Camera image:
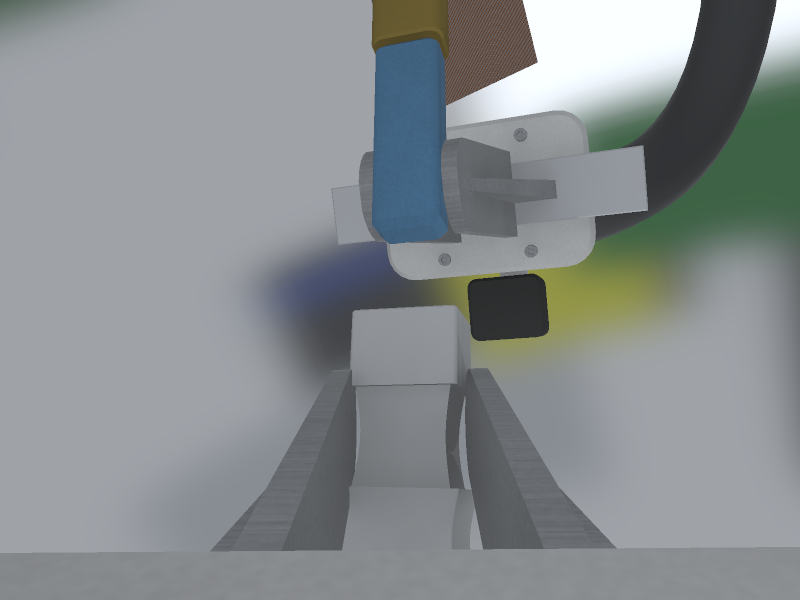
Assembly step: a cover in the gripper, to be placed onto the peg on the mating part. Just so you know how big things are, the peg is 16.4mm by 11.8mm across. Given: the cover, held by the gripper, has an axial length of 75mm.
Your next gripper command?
Shift the cover 0.7 mm left and 3.8 mm farther from the camera. Then guide it straight on.

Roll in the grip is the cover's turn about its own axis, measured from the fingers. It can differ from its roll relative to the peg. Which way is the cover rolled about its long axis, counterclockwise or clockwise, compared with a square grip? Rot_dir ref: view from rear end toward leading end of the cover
counterclockwise

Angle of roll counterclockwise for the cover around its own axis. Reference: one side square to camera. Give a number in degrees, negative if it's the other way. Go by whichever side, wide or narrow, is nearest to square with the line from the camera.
+14.9
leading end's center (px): x=413, y=318
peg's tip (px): x=410, y=235
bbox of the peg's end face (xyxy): [379, 225, 440, 244]
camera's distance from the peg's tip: 15.5 cm
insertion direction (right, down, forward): [0.01, -0.95, 0.32]
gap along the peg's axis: 21.3 mm
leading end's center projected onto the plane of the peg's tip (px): x=413, y=228
